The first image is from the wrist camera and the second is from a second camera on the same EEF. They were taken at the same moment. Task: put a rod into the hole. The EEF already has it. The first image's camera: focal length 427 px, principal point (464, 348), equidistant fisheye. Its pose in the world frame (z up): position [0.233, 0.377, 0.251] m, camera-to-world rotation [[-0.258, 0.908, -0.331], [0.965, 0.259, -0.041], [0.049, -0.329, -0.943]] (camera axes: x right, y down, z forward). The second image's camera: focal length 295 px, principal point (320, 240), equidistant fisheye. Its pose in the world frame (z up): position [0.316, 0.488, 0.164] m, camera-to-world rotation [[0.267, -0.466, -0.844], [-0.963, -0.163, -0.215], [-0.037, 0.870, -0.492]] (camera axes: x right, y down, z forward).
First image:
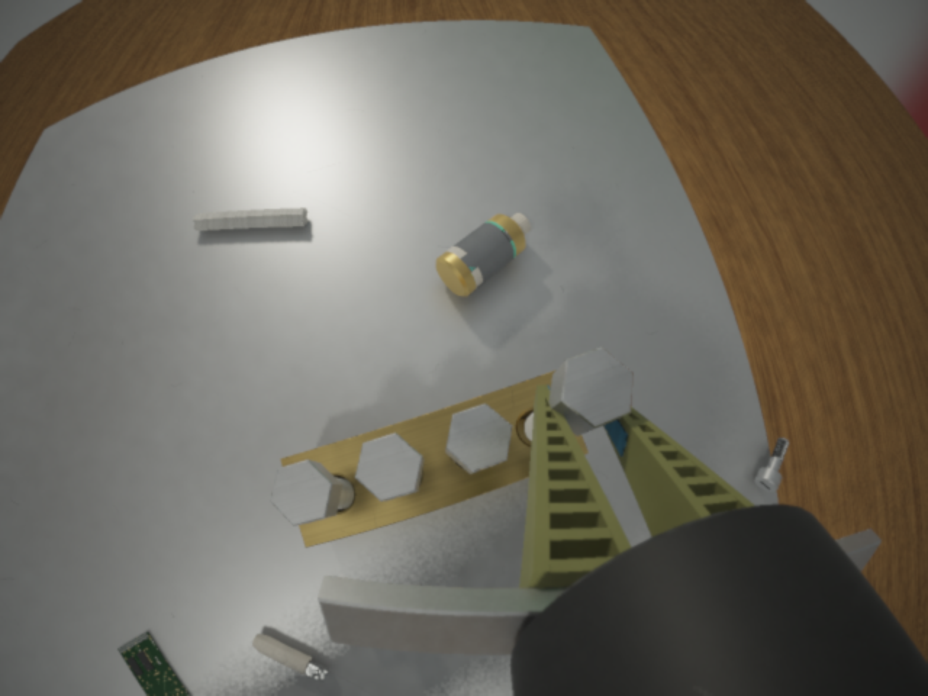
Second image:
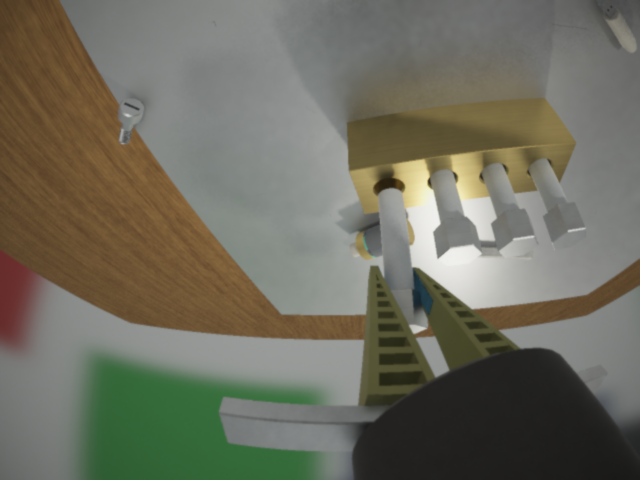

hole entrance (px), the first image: (536, 427)
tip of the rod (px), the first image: (540, 427)
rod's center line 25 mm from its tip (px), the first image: (553, 418)
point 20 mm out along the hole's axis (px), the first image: (545, 420)
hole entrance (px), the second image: (389, 188)
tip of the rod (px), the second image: (390, 196)
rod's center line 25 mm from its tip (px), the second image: (394, 231)
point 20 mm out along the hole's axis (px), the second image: (392, 215)
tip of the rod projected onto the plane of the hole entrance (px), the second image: (389, 187)
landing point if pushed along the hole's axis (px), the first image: (537, 430)
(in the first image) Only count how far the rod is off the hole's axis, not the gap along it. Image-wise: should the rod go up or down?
Up
